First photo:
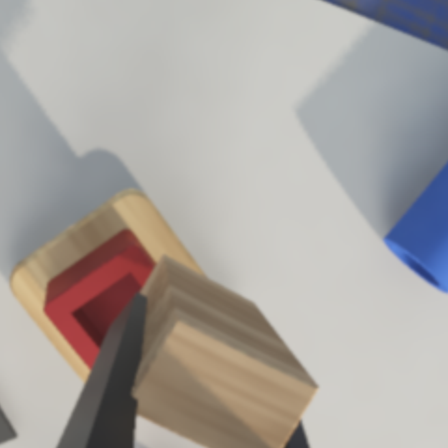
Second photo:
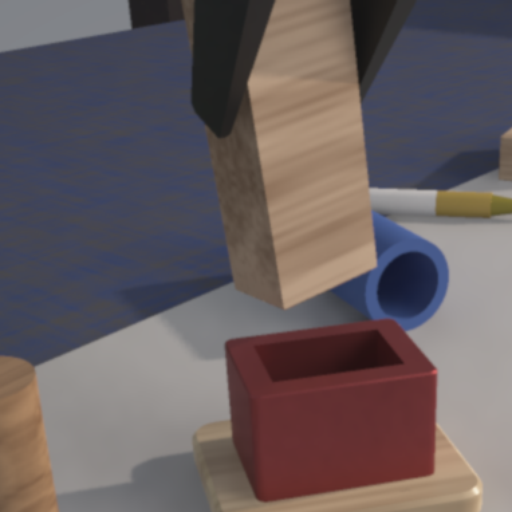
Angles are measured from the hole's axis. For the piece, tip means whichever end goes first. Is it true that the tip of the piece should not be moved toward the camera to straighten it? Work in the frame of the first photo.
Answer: No

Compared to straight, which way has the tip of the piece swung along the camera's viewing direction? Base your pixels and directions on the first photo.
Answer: Away from the camera

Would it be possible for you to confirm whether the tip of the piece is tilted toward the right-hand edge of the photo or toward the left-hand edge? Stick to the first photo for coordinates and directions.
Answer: It is tilted toward the right-hand edge.

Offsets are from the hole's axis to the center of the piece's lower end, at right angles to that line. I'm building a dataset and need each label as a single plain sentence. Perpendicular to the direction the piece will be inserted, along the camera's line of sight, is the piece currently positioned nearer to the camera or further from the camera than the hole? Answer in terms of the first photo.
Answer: It is positioned nearer to the camera.

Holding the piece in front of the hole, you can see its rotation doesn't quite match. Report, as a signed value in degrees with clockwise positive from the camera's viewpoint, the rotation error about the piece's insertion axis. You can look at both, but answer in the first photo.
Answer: -24.8 degrees

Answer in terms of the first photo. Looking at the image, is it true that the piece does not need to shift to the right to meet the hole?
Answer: Yes

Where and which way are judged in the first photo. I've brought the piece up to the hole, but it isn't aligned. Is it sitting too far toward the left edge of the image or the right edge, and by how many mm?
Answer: The right edge, 16 mm

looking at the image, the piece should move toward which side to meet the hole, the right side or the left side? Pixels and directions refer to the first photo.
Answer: the left side
